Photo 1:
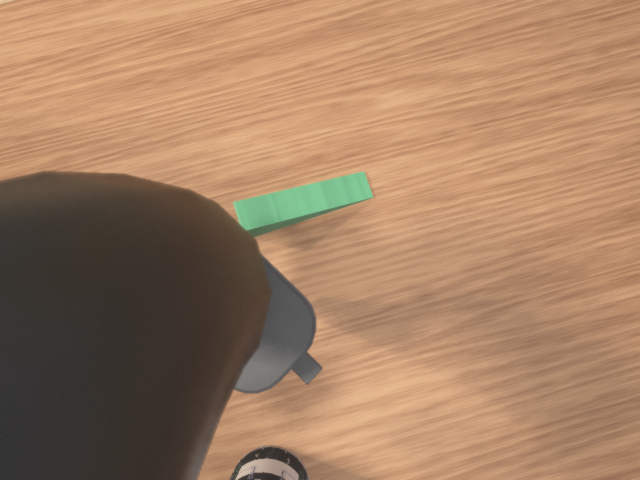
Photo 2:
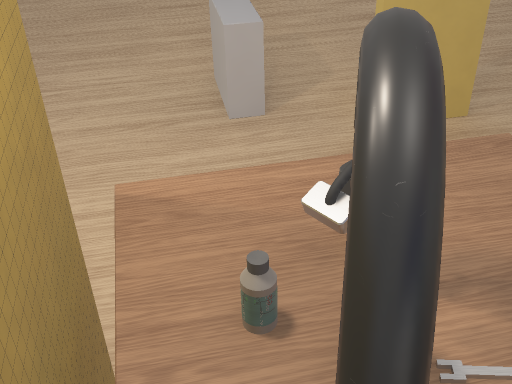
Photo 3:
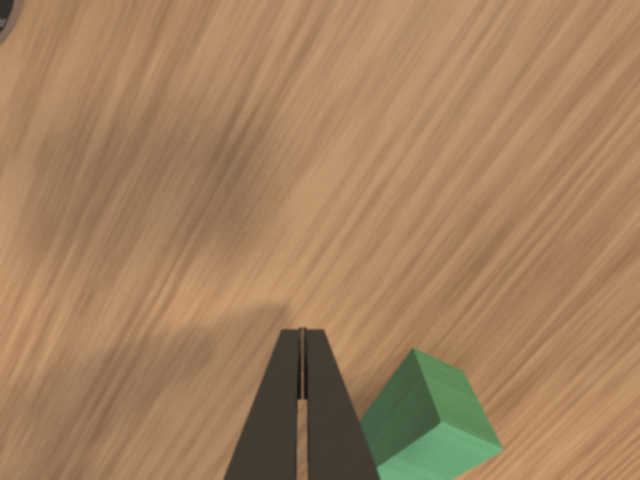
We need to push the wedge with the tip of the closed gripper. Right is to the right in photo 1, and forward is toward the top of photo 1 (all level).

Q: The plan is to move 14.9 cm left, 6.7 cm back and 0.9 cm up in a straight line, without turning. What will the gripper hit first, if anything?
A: The bottle
